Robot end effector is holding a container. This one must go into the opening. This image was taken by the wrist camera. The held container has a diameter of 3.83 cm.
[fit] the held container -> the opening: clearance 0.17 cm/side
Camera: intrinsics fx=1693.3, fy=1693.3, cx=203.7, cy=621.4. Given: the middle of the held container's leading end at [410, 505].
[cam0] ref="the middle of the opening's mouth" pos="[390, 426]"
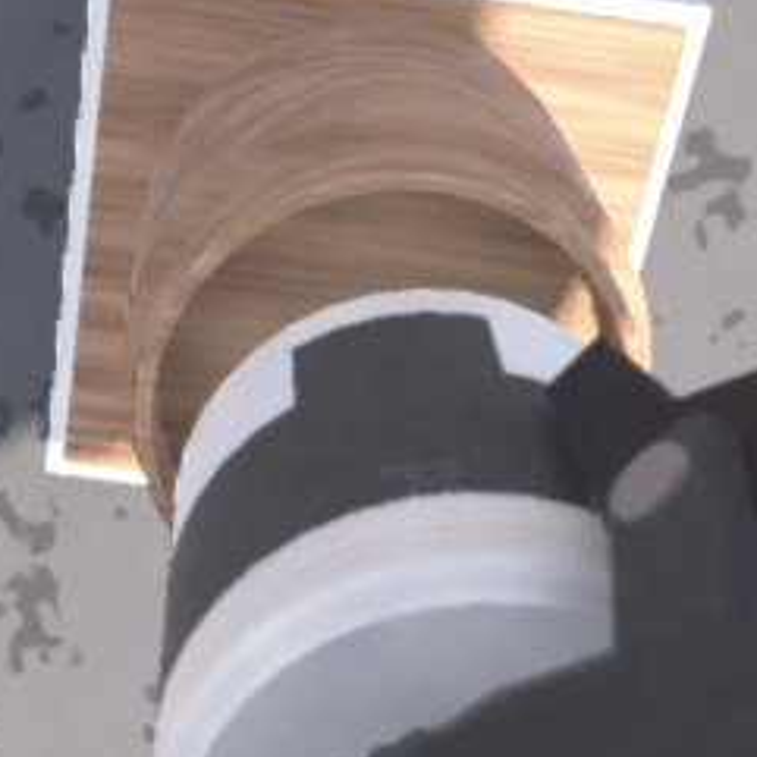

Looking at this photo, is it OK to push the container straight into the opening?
No. Shift the container 0.0015 m closer to the camera. Then push it straight in.
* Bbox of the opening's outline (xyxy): [150, 190, 630, 630]
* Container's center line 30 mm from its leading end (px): [447, 716]
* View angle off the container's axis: 28°
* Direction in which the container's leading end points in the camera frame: [0.02, -0.52, 0.85]
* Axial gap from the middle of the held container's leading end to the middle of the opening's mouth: 0.0123 m
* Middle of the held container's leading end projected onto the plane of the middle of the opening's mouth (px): [399, 440]
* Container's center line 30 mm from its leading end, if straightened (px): [446, 716]
